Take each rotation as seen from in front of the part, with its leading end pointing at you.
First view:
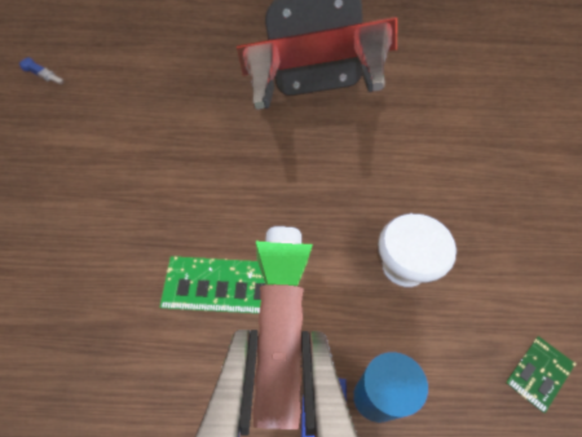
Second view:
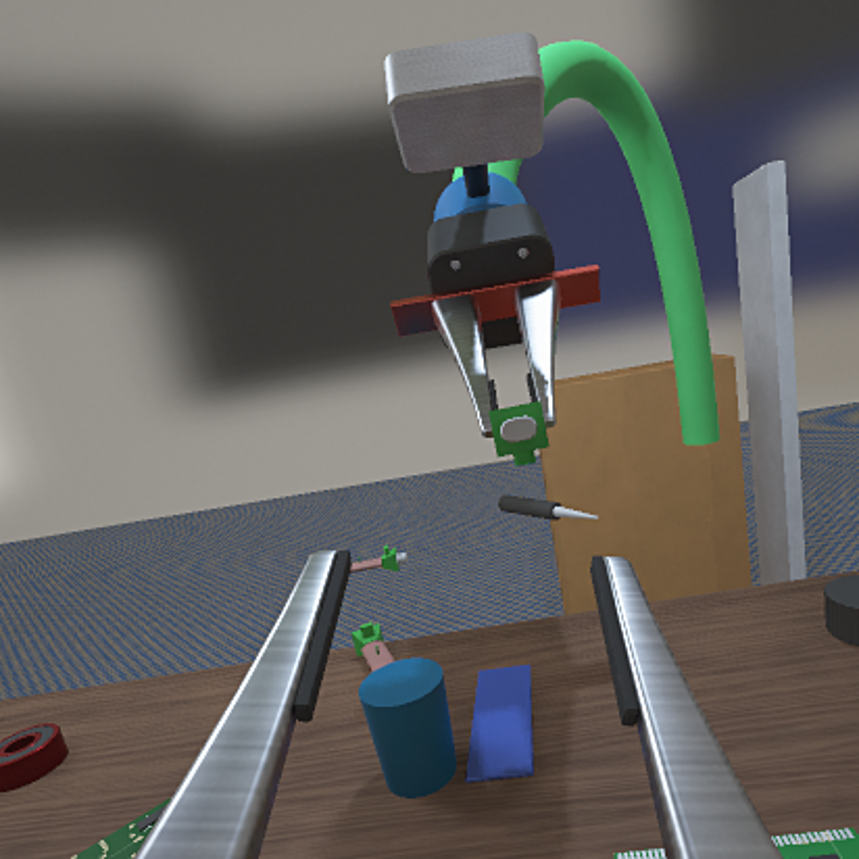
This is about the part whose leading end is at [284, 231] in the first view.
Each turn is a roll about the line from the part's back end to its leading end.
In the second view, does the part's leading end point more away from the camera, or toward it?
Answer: Toward
